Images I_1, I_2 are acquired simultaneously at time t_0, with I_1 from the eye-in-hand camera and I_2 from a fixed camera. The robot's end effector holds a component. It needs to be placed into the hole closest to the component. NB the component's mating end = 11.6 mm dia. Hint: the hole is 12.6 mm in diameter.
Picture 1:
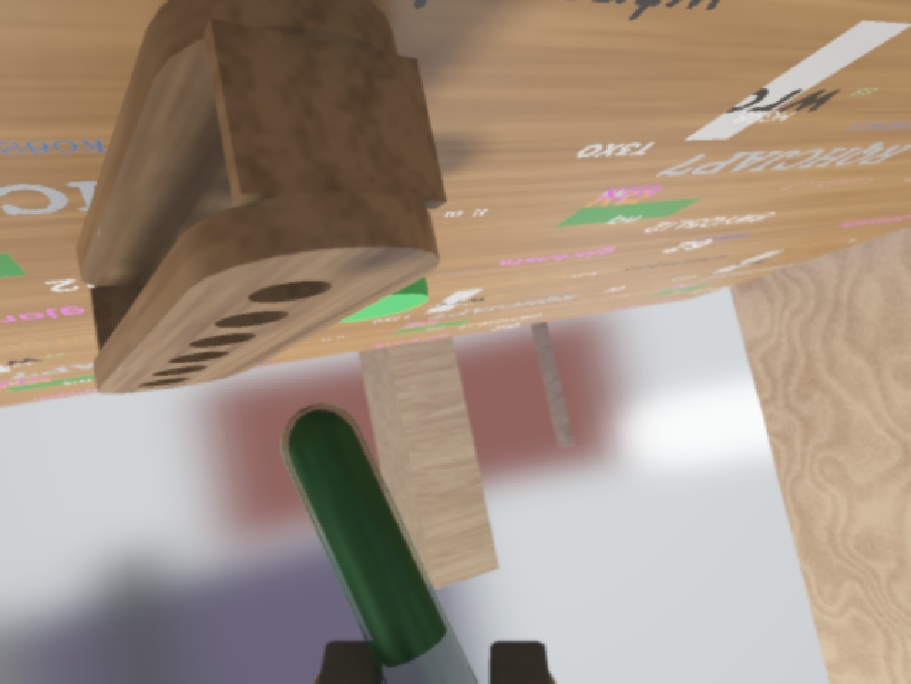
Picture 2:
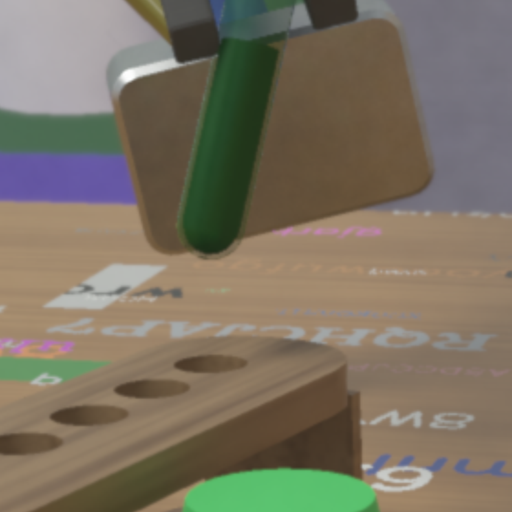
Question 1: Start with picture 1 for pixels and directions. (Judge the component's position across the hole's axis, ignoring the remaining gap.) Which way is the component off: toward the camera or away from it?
Toward the camera, 1.8 mm.
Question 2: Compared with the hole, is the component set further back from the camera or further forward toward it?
Further forward
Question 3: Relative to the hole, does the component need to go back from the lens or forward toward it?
Back from the lens, 1.8 mm.
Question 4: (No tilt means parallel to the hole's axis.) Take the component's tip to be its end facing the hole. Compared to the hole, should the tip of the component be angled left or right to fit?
Right.
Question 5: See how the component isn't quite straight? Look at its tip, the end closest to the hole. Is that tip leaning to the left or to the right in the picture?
Left
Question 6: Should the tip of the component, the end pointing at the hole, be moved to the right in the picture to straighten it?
Yes
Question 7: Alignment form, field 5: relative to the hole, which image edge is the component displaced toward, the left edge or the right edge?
Left edge
